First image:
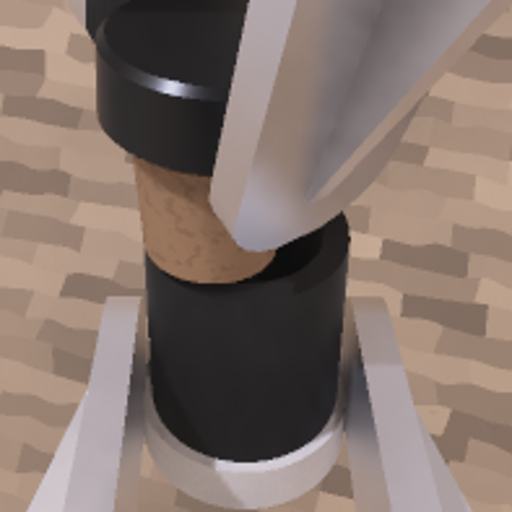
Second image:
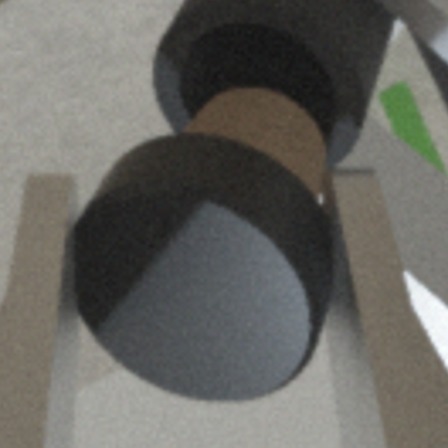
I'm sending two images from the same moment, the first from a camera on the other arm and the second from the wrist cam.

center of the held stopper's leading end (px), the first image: (210, 239)
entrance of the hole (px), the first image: (246, 229)
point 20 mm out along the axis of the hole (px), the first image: (248, 103)
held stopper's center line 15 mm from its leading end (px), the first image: (215, 141)
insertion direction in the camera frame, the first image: [0.00, 0.86, 0.51]
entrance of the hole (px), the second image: (256, 93)
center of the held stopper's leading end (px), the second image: (259, 146)
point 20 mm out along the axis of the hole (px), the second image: (210, 194)
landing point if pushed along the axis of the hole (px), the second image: (263, 137)
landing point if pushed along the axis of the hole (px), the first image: (210, 251)
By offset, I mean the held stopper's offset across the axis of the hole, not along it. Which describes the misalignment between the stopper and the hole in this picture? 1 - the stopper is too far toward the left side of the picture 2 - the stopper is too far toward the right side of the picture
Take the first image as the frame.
1
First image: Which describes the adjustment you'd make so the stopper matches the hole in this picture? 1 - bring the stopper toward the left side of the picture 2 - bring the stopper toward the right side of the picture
2
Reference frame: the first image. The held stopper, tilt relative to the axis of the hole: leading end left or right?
left
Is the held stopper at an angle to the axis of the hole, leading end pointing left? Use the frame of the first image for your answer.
yes
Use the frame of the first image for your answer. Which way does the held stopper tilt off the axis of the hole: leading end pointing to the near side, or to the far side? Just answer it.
near side
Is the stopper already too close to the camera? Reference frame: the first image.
Yes
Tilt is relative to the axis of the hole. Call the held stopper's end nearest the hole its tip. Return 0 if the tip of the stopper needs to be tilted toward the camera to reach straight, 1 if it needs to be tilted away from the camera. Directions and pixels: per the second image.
0
